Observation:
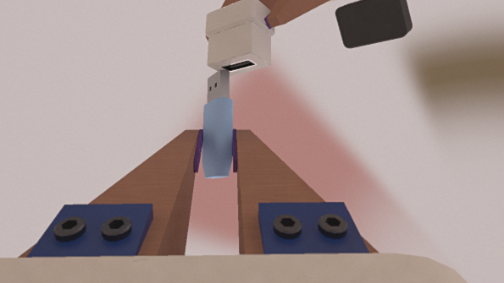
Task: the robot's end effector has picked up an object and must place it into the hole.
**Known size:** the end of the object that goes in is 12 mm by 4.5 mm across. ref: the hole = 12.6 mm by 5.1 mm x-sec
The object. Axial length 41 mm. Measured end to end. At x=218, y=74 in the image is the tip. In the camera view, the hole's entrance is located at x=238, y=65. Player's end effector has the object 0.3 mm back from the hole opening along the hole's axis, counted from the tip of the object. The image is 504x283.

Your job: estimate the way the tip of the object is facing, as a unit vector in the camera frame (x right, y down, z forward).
[0.00, -0.94, 0.34]

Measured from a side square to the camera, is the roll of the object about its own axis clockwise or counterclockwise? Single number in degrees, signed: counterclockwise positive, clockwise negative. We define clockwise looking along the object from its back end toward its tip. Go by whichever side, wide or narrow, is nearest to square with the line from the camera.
-25

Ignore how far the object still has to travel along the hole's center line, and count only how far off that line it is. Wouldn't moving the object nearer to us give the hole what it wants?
Yes

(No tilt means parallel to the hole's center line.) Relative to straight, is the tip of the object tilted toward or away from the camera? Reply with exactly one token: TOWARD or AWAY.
TOWARD

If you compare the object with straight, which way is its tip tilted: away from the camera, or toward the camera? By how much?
Toward the camera, 2 degrees

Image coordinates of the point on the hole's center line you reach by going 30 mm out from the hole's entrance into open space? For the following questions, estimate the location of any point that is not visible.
x=236, y=142

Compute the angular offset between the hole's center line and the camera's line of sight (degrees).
66°

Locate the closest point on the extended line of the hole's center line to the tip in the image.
x=238, y=66

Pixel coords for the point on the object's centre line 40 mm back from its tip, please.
x=216, y=174

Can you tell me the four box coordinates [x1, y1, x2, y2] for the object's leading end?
[207, 69, 229, 79]

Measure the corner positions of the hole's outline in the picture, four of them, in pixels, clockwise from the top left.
x=222, y=67, x=248, y=59, x=255, y=64, x=230, y=71

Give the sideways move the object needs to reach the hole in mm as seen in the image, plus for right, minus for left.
+8.0 mm

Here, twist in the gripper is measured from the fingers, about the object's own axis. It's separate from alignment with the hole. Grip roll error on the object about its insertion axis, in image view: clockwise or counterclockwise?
clockwise

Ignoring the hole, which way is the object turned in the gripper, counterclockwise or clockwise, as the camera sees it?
It's turned clockwise in the gripper.

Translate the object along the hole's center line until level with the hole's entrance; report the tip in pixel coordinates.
x=218, y=73

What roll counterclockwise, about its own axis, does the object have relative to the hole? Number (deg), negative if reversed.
25

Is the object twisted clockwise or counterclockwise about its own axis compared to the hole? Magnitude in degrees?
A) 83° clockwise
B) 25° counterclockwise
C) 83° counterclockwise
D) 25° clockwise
B
